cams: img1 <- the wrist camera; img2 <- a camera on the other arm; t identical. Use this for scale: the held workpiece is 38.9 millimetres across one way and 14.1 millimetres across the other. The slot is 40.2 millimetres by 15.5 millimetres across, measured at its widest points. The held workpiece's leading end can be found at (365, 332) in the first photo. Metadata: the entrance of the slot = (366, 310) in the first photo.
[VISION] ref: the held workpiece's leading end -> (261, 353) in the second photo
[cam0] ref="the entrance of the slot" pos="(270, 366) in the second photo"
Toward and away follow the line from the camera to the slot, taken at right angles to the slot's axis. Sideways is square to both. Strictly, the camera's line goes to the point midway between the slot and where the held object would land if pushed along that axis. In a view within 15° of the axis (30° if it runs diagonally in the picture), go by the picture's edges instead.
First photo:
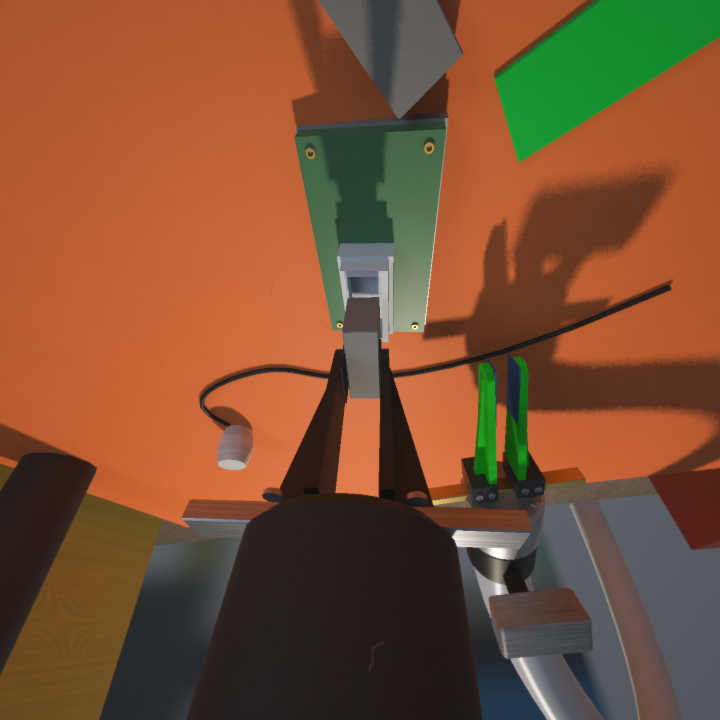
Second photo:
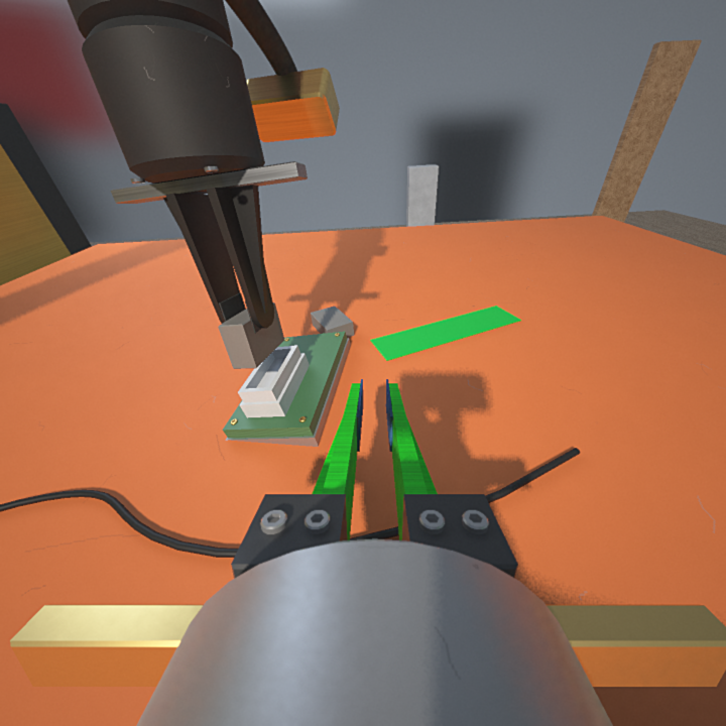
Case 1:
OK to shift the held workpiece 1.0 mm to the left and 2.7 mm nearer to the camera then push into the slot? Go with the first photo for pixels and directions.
No. Swing the held workpiece's back end 10 deg further from the camera, pivoting on its leading end. Then make that move, and guide it straight in.
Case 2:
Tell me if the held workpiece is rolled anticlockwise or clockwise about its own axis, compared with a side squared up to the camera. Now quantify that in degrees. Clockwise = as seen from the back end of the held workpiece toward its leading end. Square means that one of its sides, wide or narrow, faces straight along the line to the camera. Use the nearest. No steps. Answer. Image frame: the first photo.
anticlockwise, 6 deg
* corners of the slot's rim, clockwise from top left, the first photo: (346, 277), (380, 277), (382, 338), (354, 337)
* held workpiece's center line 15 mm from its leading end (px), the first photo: (364, 352)
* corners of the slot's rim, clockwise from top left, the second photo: (271, 350), (291, 348), (268, 387), (245, 388)
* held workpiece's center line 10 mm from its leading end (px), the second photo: (256, 338)
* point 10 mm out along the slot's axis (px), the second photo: (263, 354)
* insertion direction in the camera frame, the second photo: [0.18, 0.79, 0.59]
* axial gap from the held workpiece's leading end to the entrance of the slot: 12.3 mm
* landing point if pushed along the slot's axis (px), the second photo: (269, 369)
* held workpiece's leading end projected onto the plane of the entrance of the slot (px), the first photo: (367, 314)
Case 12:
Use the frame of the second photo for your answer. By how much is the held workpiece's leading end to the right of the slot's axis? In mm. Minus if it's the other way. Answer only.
-1.1
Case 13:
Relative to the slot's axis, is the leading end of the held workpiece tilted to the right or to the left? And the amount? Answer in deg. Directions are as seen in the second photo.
left, 8 deg
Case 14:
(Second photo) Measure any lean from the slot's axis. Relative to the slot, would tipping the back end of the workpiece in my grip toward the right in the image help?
No
